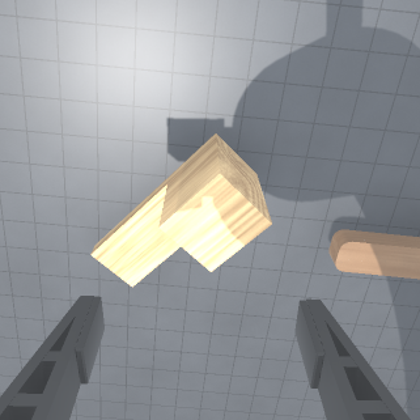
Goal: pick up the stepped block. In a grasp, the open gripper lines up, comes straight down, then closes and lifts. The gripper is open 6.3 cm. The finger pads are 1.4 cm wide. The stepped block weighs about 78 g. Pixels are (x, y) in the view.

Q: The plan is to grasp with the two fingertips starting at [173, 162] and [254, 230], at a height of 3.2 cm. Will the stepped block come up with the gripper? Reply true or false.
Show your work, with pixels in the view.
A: Way in: clear.
The fingers overlap it by 3.1 cm from their tips.
Width at the pads: 3.7 cm
Once gripped, the pads press on it head-on.
Weight: about 78 g
Center of mass: [195, 207], 1.5 cm horizontally from the middle of where it's gripped
The pads can hold that.
Answer: true
